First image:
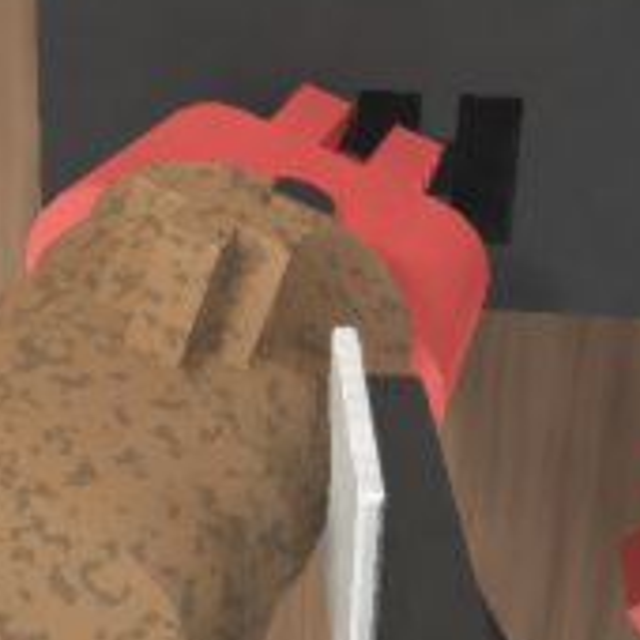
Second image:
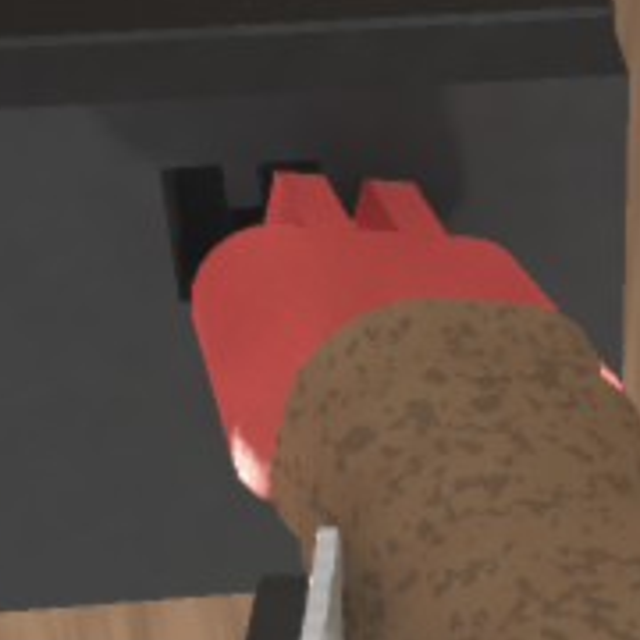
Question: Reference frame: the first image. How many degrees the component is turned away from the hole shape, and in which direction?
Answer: 17° clockwise
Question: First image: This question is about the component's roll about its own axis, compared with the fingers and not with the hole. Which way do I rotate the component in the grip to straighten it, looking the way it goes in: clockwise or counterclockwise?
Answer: counterclockwise
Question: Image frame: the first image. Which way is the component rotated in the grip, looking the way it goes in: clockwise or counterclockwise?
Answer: clockwise
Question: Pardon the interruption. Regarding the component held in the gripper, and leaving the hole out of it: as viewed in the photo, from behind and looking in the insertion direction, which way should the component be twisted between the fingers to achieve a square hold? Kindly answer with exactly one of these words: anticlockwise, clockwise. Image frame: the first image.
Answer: anticlockwise
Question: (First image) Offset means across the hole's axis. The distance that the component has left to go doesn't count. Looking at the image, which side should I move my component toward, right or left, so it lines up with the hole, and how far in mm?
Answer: Right, 7.1 mm
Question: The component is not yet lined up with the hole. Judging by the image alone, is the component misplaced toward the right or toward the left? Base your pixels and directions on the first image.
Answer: Toward the left
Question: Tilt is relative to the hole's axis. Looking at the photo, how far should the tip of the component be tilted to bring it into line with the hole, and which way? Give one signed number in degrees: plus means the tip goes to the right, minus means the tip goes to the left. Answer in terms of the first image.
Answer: -15°
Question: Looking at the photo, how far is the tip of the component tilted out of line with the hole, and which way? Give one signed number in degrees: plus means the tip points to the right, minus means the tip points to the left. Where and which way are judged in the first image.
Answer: 15°
